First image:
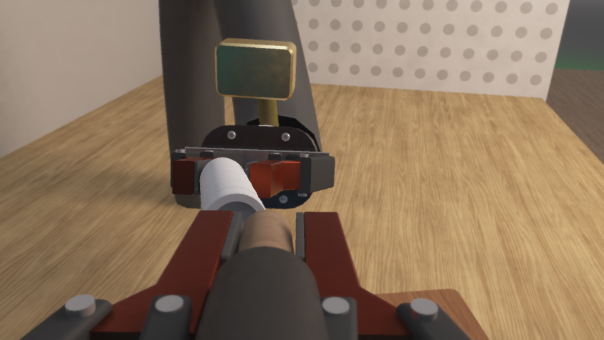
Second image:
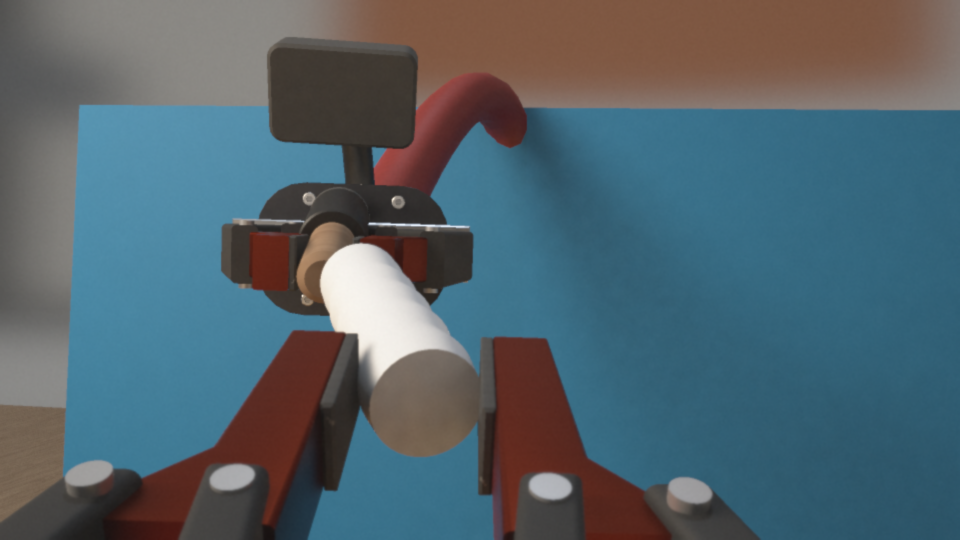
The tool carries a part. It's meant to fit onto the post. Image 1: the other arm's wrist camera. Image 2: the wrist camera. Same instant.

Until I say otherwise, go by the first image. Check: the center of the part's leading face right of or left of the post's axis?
left
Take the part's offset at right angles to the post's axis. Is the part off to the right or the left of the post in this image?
The left
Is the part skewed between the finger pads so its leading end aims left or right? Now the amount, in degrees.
16 degrees right
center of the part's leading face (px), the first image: x=236, y=225
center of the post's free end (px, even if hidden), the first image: x=266, y=231
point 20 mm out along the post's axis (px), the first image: x=267, y=212
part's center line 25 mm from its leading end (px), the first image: x=230, y=204
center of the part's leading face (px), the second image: x=360, y=282
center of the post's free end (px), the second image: x=324, y=279
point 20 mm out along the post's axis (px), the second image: x=318, y=301
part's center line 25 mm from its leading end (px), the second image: x=376, y=311
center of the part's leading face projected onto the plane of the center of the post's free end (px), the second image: x=360, y=277
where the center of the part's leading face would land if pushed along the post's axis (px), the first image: x=234, y=229
